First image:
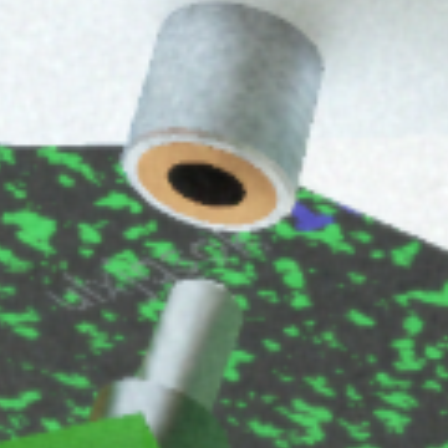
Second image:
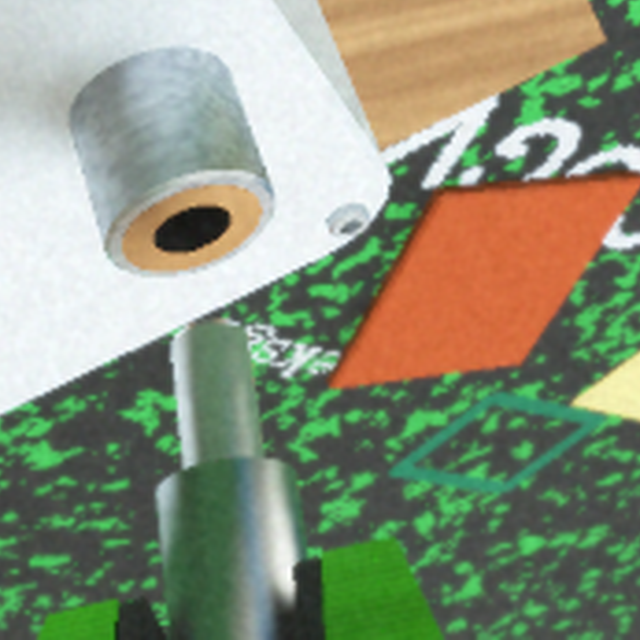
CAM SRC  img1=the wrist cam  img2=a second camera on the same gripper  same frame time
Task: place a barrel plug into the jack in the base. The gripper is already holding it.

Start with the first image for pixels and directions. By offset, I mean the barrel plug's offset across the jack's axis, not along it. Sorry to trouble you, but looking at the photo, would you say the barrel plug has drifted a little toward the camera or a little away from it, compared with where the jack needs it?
toward
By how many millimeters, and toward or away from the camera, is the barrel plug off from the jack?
2 mm toward the camera.
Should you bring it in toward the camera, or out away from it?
Out away from it
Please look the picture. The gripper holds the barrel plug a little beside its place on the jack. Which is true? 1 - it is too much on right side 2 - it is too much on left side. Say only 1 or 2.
1
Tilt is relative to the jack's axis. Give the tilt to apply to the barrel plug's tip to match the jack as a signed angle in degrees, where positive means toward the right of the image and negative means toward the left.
-6°
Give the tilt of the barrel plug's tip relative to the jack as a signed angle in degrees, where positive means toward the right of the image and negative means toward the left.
+6°
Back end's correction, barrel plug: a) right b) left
a
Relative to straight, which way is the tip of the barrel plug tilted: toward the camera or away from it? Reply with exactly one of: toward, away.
away
